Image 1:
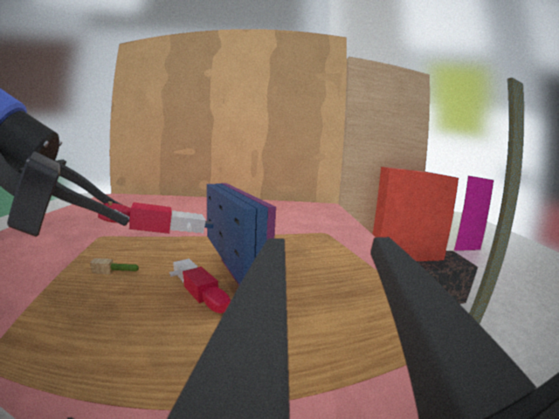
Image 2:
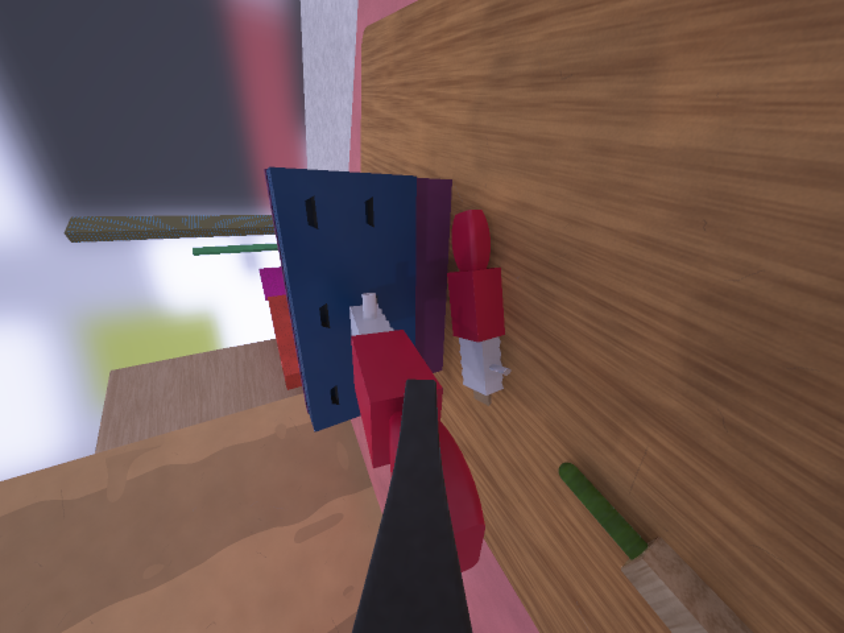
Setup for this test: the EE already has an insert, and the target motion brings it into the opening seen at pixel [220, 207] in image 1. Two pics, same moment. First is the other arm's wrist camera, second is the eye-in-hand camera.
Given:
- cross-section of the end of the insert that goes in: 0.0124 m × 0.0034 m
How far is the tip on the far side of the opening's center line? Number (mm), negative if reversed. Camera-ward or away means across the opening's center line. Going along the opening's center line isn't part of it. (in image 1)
+4.9
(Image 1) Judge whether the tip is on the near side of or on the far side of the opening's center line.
far side
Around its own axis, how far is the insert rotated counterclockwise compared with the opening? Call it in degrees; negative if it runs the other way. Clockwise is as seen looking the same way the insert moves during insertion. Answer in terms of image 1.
-1
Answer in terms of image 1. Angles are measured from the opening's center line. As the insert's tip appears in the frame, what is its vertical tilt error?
Tip tilted down
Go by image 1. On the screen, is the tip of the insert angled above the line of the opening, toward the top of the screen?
No
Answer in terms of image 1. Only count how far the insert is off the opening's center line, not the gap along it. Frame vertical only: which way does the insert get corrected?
Toward the top
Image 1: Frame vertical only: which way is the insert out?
Toward the bottom
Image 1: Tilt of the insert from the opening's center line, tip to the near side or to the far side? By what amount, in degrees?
far side, 2°
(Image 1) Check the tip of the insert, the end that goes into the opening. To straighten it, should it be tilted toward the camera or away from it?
Toward the camera
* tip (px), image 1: (212, 224)
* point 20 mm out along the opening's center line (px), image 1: (198, 208)
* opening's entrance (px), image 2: (324, 316)
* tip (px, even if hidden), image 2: (362, 318)
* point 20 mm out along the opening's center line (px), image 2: (335, 333)
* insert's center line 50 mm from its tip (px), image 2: (386, 377)
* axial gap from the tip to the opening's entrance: 7.9 mm
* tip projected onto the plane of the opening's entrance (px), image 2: (356, 312)
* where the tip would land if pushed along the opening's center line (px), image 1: (220, 223)
